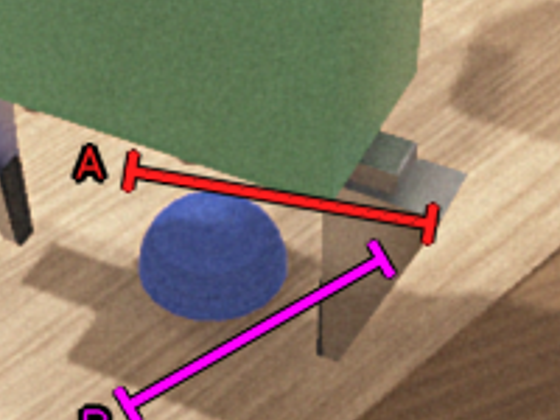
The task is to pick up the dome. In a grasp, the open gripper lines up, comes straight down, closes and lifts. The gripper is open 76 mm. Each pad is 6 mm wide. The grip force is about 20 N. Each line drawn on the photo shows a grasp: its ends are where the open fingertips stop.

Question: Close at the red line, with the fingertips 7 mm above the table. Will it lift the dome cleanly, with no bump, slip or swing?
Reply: No.
